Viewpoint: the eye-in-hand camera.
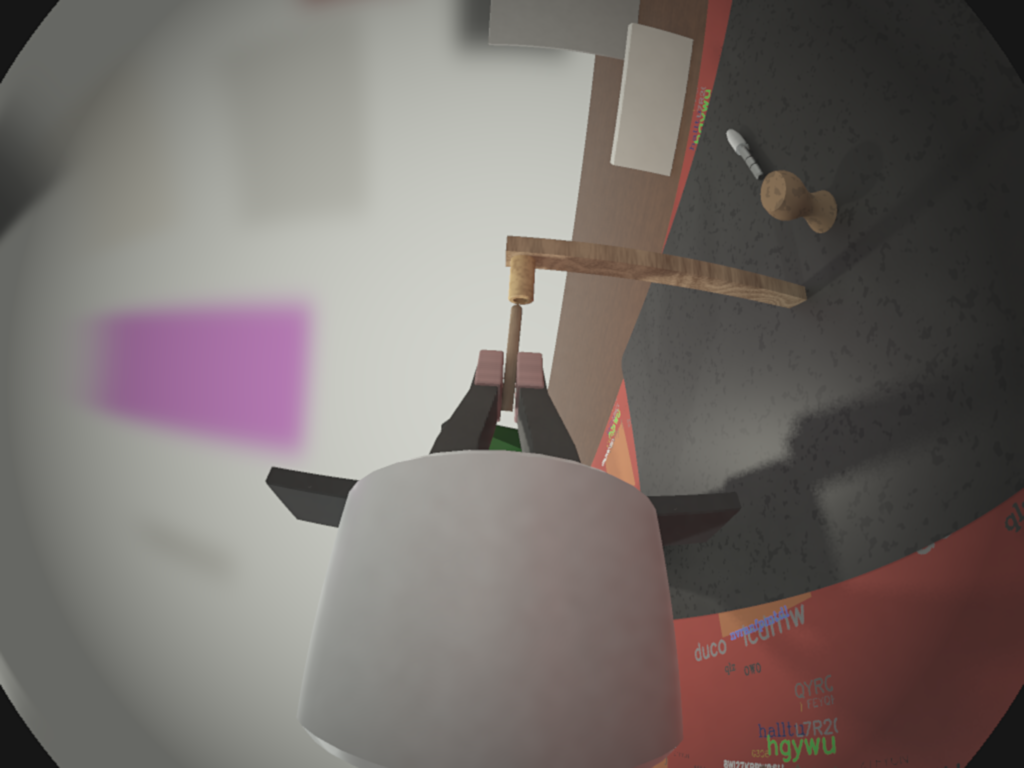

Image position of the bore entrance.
[520, 300]
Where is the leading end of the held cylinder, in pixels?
[517, 304]
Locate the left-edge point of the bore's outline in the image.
[513, 300]
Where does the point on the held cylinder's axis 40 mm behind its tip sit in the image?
[506, 411]
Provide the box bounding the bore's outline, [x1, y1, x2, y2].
[513, 298, 528, 303]
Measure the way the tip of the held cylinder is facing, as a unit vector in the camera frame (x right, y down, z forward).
[0.10, -0.99, 0.11]
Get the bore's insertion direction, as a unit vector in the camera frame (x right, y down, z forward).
[0.06, -0.99, 0.13]
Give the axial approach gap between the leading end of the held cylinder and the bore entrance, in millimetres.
0.2 mm
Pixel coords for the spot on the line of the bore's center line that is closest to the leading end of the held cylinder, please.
[520, 301]
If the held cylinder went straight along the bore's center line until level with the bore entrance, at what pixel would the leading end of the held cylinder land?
[517, 304]
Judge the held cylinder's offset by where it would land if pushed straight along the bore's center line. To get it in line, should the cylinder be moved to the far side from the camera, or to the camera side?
To the camera side, 4.0 mm.
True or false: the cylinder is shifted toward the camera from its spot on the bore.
False
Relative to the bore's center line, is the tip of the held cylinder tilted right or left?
Right
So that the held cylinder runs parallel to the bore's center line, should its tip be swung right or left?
Left
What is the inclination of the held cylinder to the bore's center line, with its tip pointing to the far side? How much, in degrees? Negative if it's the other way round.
-1
